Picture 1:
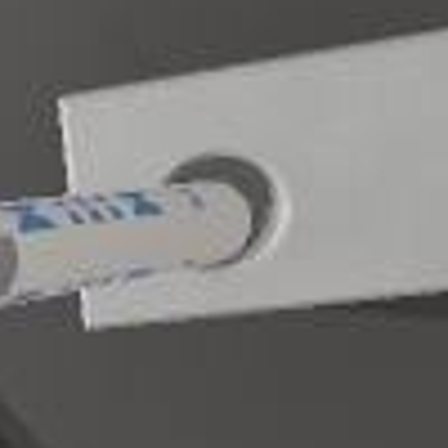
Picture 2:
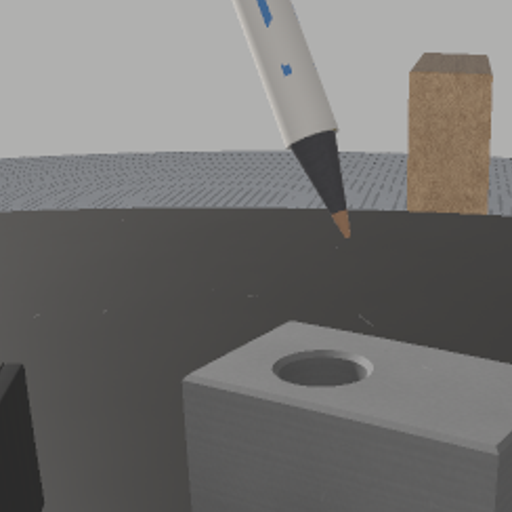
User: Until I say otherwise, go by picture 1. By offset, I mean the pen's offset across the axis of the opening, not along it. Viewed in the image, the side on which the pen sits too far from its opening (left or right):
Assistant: Right

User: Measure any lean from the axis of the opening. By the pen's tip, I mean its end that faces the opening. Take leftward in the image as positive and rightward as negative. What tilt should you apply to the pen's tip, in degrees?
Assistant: 27°

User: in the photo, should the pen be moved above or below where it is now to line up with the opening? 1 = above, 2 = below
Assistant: 2

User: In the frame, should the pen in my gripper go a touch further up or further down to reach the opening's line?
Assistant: down

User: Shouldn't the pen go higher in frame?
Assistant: No
